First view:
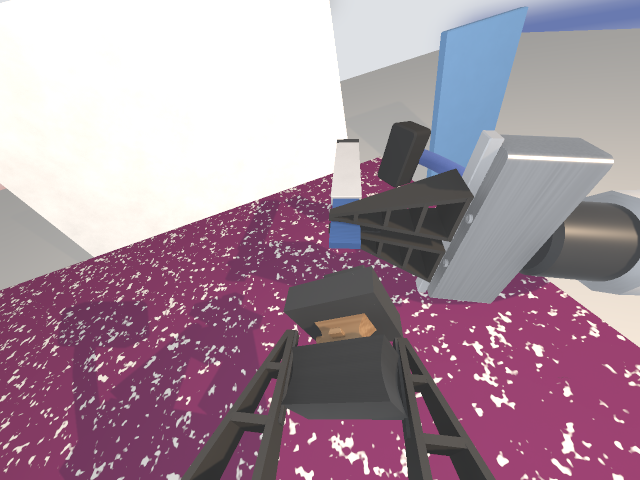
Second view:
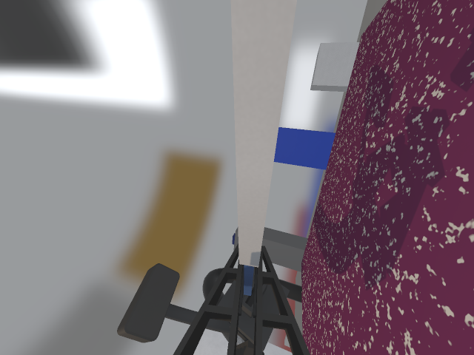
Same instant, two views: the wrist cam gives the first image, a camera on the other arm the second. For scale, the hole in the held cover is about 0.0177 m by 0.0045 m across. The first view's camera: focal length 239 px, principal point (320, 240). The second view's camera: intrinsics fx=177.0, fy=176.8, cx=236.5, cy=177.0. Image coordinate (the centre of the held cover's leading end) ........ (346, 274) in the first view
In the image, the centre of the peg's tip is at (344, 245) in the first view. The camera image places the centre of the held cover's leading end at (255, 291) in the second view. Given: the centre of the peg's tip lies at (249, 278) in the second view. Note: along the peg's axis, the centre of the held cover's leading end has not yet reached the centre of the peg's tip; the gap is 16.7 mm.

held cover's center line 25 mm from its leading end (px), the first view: (345, 319)
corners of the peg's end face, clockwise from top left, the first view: (328, 242), (360, 243), (360, 249), (329, 248)
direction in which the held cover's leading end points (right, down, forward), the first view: [0.10, -0.67, 0.73]
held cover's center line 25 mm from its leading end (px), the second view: (253, 302)
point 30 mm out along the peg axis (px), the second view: (248, 294)
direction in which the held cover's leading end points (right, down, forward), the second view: [-0.02, -0.74, -0.67]
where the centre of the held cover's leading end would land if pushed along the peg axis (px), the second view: (256, 282)
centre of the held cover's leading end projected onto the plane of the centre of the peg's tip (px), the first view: (347, 251)

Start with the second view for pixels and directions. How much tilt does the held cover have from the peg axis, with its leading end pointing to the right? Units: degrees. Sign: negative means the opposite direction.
0

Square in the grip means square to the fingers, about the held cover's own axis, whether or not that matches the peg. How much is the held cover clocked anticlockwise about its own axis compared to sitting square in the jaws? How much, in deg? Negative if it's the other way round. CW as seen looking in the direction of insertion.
+25

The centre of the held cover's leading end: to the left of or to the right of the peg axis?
right

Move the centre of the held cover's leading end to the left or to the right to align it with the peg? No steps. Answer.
left

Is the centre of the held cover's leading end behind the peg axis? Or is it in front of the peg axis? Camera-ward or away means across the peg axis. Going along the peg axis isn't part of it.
in front

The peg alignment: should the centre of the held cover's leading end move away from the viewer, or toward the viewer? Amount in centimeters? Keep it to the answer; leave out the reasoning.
away, 0.1 cm

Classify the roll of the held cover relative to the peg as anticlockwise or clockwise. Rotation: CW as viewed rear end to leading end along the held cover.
anticlockwise

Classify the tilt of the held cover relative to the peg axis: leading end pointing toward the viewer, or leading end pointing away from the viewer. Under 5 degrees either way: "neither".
neither
